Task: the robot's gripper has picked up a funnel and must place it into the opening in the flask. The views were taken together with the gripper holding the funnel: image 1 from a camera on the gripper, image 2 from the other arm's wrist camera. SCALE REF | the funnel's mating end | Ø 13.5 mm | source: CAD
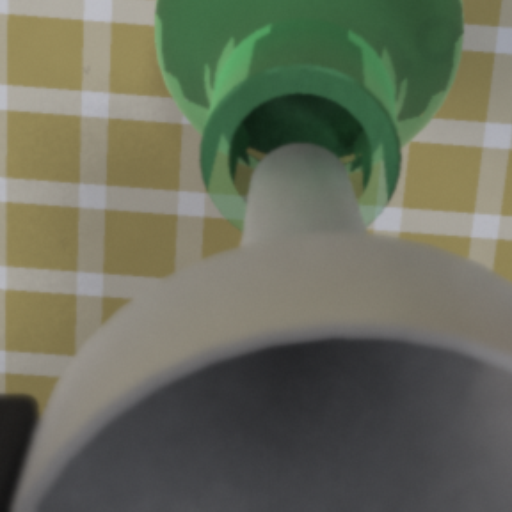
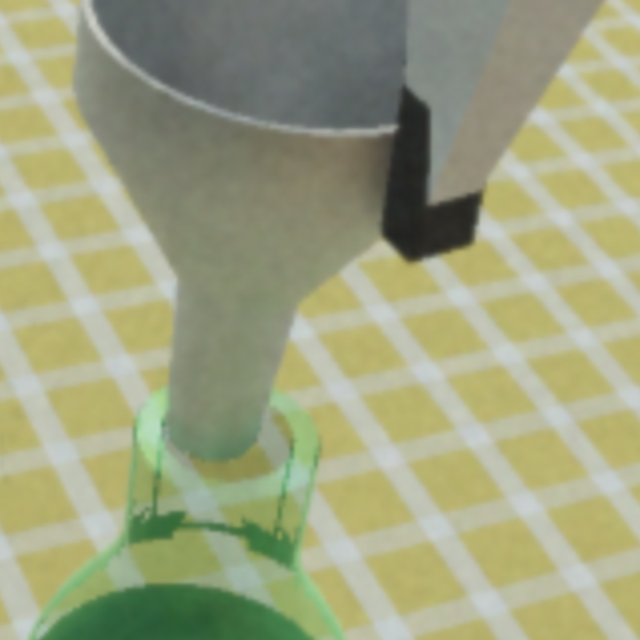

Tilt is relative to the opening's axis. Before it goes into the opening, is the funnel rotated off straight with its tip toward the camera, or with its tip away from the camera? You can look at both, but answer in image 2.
It's rotated with its tip away from the camera.

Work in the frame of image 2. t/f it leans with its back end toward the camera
true

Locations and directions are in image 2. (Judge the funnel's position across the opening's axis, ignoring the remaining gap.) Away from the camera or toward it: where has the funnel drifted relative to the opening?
Toward it

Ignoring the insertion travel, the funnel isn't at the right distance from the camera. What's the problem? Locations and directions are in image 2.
It's too close to the camera.

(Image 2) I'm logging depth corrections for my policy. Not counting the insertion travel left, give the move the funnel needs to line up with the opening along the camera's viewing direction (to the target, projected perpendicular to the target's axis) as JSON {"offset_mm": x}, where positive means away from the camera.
{"offset_mm": 1.4}

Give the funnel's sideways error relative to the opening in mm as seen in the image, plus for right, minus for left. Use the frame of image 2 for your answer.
-2.0 mm

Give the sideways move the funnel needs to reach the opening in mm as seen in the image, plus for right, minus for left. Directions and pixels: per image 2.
+2.0 mm

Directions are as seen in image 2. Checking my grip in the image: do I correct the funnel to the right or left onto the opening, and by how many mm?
Right, 2.0 mm

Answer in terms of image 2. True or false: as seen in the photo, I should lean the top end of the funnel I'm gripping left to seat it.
True

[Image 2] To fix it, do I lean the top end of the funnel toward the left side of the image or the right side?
Left side

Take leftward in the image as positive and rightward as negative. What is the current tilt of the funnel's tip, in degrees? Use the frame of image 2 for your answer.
2°
